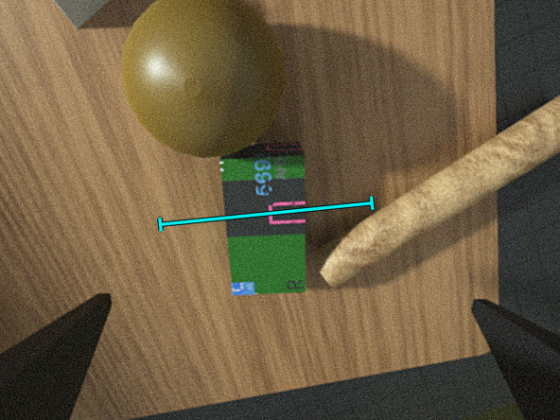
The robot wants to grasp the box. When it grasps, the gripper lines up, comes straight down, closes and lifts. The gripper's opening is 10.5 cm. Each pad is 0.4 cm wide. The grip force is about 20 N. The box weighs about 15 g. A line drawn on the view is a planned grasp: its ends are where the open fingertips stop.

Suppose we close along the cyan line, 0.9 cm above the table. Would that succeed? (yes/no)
yes
